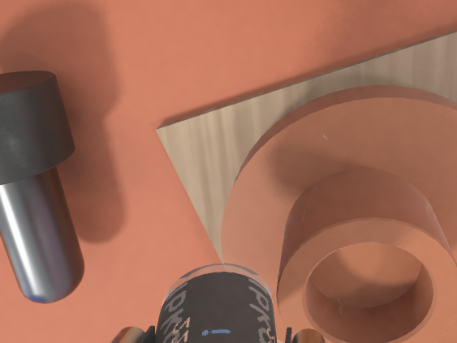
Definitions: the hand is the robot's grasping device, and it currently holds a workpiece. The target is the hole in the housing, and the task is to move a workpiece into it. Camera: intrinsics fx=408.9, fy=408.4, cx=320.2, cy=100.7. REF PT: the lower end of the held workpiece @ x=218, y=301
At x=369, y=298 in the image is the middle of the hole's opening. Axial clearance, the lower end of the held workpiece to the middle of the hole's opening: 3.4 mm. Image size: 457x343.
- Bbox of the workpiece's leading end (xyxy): [172, 265, 262, 336]
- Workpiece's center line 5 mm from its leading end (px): x=217, y=319
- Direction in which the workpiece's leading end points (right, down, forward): [-0.19, -0.30, 0.93]
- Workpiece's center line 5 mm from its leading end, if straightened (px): x=212, y=320
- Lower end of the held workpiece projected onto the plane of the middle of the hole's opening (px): x=222, y=289

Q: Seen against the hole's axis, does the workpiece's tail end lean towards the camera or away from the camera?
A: Towards

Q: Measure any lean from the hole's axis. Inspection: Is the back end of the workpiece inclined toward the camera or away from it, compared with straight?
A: The back end is inclined 2° toward the camera.

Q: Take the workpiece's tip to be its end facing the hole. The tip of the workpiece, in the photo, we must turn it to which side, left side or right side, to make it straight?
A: right

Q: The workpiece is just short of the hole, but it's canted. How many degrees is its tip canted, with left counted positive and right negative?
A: +11°
